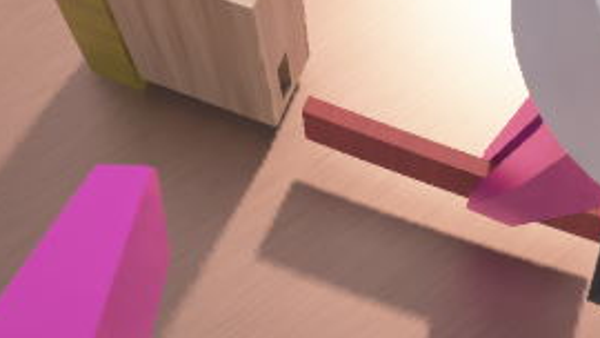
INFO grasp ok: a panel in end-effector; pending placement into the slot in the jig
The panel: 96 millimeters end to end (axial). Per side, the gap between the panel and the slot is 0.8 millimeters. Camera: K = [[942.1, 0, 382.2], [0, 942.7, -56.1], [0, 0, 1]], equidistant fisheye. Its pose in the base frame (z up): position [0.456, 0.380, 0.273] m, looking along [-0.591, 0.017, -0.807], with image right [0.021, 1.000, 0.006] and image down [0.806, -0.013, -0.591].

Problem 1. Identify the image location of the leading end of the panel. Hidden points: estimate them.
(306, 117)

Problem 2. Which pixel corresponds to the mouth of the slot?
(284, 77)

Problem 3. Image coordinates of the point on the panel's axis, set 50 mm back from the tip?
(462, 174)

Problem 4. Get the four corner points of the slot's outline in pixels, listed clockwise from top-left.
(286, 50), (291, 84), (283, 102), (277, 70)

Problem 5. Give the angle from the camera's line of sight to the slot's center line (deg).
75°

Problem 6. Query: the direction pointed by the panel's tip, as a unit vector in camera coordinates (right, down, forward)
[-0.93, -0.31, 0.20]

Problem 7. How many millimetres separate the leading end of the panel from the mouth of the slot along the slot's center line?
12 mm

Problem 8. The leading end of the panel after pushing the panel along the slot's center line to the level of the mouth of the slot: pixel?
(272, 105)

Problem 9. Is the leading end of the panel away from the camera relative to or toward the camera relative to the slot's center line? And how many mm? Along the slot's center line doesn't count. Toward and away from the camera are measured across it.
Can't tell exactly from this view: probably between 10 mm toward and 2 mm away. I'd look again from closer, or from another side.

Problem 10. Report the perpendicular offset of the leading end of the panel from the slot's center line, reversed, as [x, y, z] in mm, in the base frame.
[-9.4, 3.6, 0.4]

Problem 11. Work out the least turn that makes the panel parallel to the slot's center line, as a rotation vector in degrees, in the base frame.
[1, 0, 2]

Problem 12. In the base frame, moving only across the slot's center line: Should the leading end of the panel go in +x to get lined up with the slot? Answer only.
No

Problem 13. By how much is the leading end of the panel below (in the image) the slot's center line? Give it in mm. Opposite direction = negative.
9

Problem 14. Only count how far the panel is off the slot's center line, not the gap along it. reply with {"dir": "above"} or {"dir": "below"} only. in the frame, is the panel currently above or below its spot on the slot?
{"dir": "below"}

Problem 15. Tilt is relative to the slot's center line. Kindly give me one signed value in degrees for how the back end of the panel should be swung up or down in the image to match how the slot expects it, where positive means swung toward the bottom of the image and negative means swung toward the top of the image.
-2°

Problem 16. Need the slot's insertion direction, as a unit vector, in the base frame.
[-0.36, -0.93, 0.00]

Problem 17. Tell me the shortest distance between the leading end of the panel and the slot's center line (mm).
10 mm
